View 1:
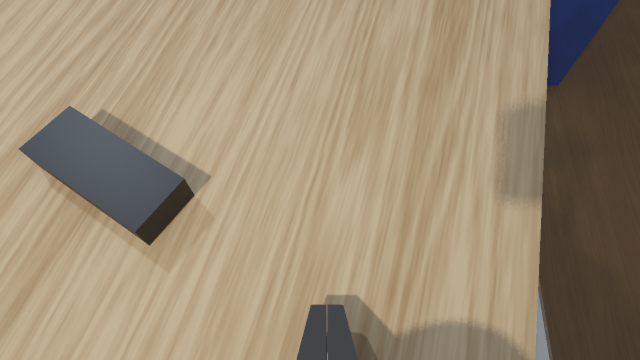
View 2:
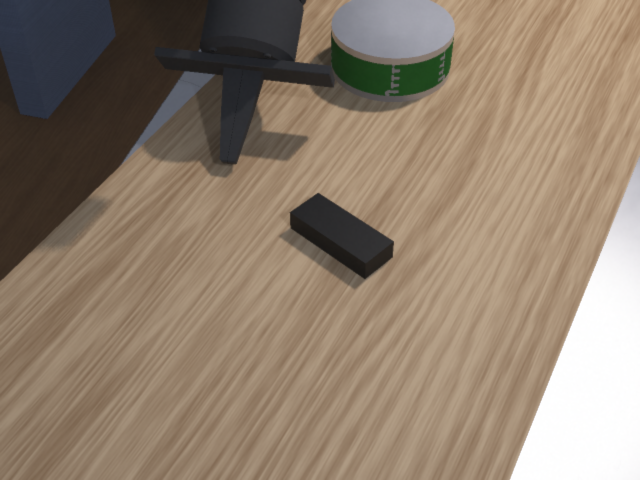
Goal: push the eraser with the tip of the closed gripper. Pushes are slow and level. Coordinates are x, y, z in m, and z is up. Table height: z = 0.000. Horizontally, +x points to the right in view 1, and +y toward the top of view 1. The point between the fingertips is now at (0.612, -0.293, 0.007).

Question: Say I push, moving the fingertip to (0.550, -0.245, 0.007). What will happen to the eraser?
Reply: It slides, and turns counterclockwise by about 10° (seen from above).

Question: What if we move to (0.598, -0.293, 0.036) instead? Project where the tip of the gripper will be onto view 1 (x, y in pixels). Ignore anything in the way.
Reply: (269, 285)

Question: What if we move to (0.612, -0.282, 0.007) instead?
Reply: (326, 274)

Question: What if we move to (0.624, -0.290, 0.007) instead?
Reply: (364, 301)
